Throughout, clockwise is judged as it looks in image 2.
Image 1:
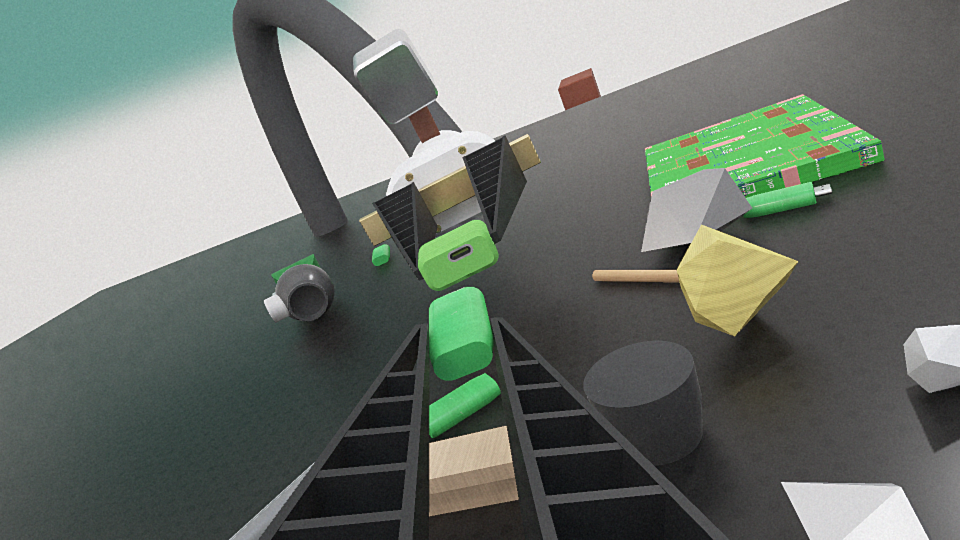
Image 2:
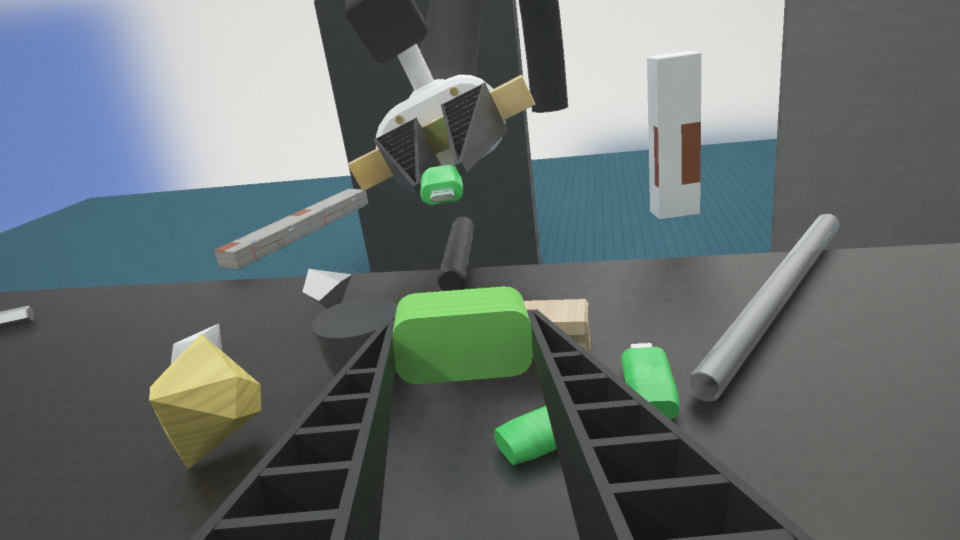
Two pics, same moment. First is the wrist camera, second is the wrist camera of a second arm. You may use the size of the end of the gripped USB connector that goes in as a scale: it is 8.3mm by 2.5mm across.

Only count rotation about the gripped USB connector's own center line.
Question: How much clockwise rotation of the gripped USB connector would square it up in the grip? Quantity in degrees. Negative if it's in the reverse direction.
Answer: -18

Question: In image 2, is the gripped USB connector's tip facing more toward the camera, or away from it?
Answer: toward
